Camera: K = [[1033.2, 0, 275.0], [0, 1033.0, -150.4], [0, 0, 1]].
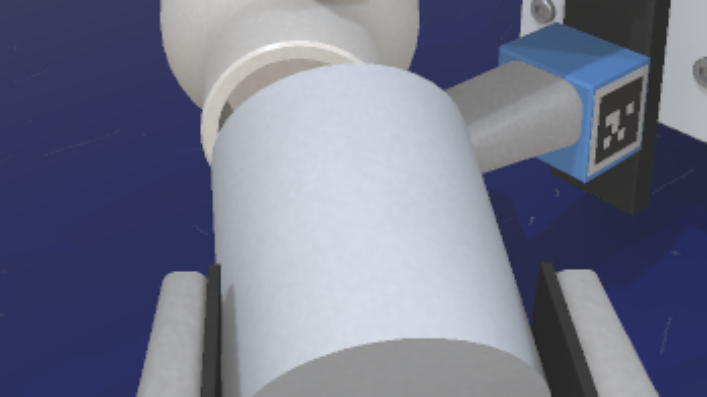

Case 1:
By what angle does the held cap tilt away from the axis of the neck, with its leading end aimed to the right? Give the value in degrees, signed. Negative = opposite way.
-2
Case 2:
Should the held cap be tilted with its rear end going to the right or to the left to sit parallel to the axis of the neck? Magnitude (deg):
2° left
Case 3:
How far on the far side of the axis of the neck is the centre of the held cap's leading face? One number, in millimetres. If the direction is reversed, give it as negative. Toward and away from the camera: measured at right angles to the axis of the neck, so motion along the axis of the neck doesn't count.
0.6
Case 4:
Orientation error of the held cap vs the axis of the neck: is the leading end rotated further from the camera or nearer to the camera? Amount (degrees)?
19° nearer
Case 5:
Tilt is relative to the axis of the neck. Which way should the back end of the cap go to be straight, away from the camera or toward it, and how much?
Toward the camera, 19 degrees.
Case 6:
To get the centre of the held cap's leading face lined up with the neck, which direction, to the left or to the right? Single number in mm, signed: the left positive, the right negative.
4.4
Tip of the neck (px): [298, 131]
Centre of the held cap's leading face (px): [339, 154]
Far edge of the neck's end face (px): [307, 213]
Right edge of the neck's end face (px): [391, 122]
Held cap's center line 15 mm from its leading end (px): [361, 275]
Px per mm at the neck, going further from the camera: 7.9
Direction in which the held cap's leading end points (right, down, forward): [-0.09, -0.55, 0.83]
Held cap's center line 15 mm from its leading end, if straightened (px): [351, 238]
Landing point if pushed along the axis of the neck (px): [336, 132]
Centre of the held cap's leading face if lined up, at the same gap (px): [299, 153]
